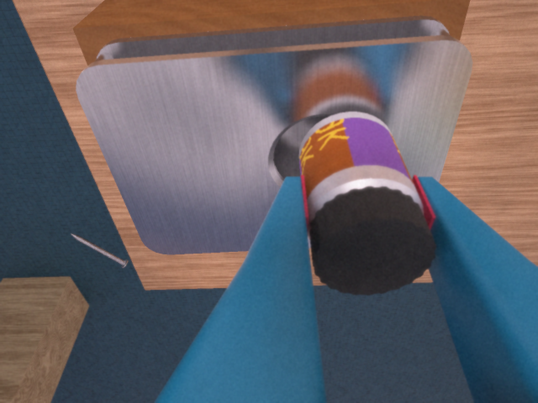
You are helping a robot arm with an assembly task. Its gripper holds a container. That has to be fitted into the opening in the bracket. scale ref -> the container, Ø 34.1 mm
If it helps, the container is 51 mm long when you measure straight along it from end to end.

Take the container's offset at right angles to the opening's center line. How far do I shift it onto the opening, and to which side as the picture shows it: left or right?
9.4 mm to the left
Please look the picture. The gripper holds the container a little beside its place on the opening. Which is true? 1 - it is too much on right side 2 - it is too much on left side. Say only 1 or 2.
1
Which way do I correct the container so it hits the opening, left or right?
left
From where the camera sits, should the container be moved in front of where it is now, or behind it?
behind
